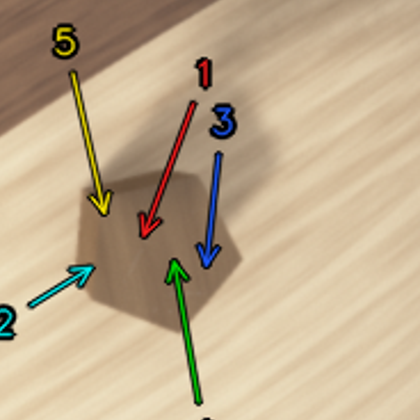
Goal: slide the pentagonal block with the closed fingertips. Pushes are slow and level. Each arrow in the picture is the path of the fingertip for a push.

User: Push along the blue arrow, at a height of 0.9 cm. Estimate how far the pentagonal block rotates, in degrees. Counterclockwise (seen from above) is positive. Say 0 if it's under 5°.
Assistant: -31
